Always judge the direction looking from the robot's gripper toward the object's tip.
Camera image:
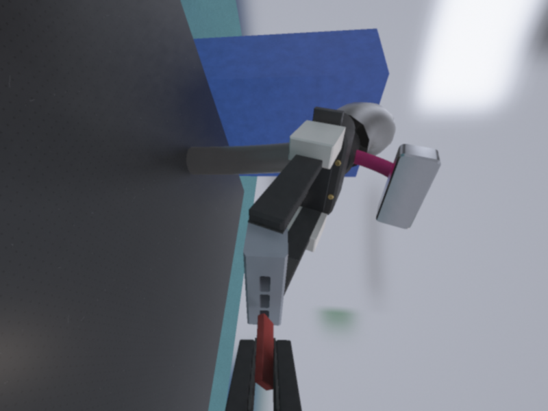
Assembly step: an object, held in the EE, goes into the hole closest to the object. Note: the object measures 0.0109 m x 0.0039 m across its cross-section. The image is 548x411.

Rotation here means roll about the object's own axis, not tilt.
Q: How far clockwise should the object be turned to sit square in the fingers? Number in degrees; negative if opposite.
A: 27
